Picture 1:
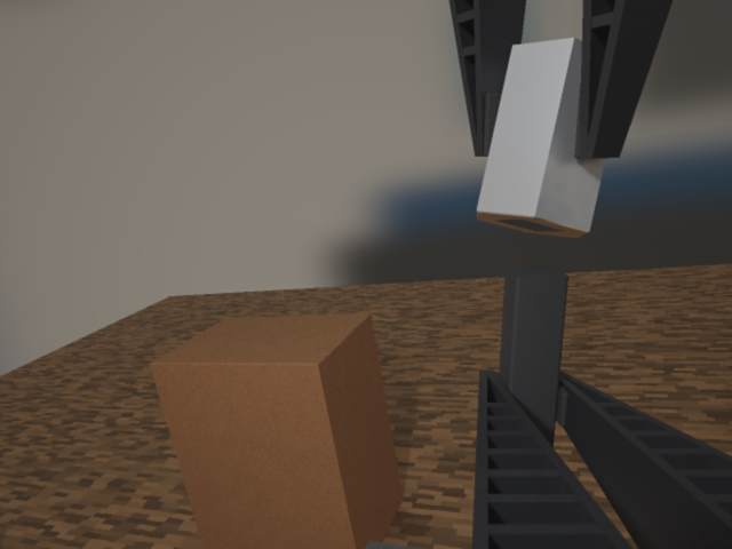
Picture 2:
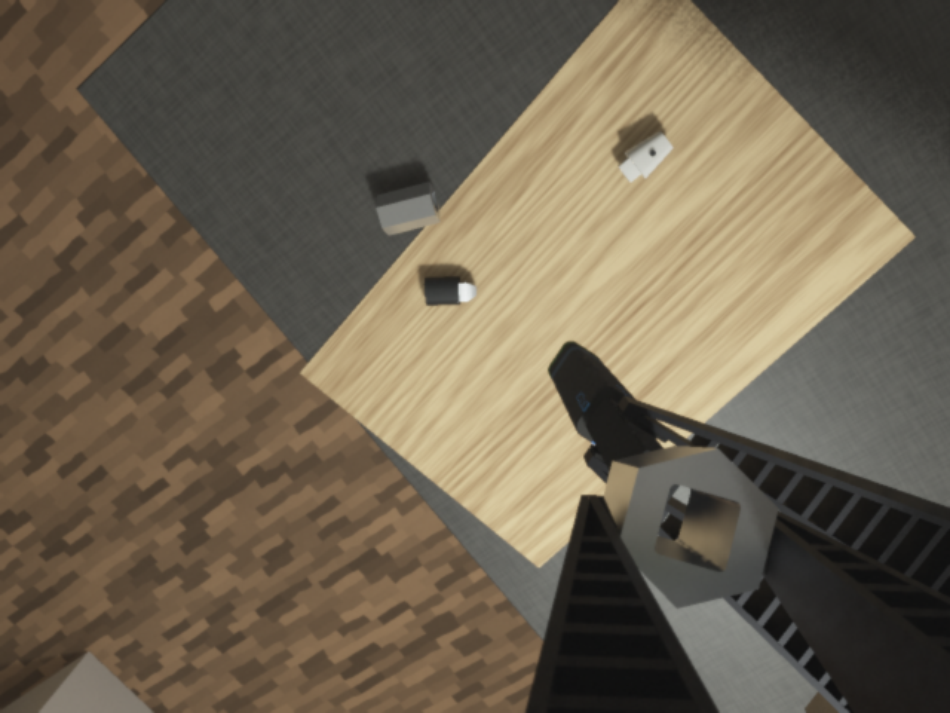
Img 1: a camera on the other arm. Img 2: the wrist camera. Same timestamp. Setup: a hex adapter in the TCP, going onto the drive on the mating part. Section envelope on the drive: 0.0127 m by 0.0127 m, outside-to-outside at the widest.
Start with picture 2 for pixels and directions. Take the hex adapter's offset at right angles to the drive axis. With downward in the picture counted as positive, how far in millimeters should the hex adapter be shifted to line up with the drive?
-1.9 mm
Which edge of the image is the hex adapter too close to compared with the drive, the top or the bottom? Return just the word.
bottom
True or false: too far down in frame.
True
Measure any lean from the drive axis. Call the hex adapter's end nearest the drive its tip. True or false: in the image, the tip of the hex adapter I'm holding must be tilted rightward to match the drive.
False
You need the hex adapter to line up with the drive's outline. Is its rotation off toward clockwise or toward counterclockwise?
It's off toward counterclockwise.
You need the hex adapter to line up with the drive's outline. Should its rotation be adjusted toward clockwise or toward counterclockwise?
It should be adjusted toward clockwise.
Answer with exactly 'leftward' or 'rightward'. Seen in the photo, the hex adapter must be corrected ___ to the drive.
rightward
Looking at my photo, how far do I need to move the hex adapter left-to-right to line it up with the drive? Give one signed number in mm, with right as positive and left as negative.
+1.4 mm
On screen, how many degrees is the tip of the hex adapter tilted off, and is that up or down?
17°, down
